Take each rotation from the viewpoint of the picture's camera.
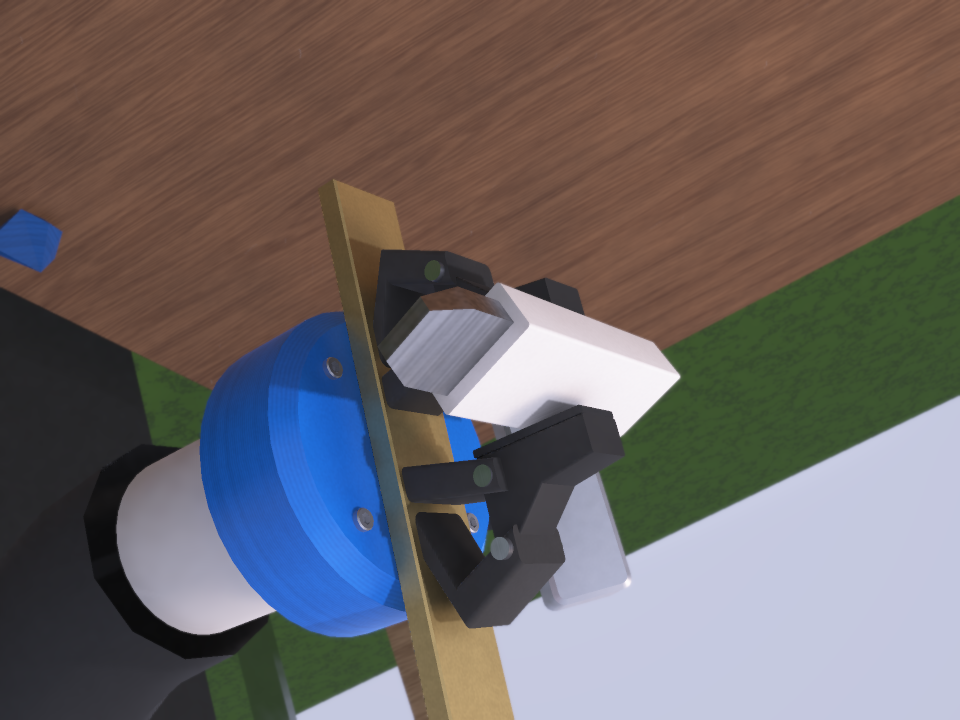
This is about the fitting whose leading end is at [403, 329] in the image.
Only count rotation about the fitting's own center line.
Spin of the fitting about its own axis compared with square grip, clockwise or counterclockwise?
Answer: Counterclockwise
